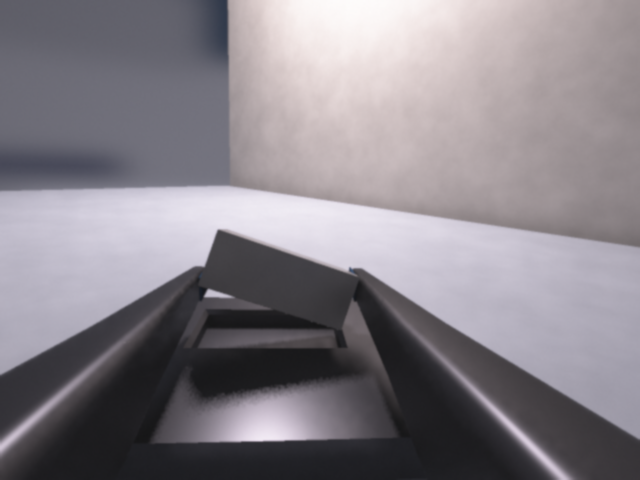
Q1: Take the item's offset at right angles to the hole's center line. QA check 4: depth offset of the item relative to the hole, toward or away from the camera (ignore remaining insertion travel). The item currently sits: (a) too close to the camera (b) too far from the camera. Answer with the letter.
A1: a
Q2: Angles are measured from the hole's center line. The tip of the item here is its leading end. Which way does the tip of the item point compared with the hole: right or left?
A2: Left
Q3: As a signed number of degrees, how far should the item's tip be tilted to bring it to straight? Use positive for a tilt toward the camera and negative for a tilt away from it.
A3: -11°
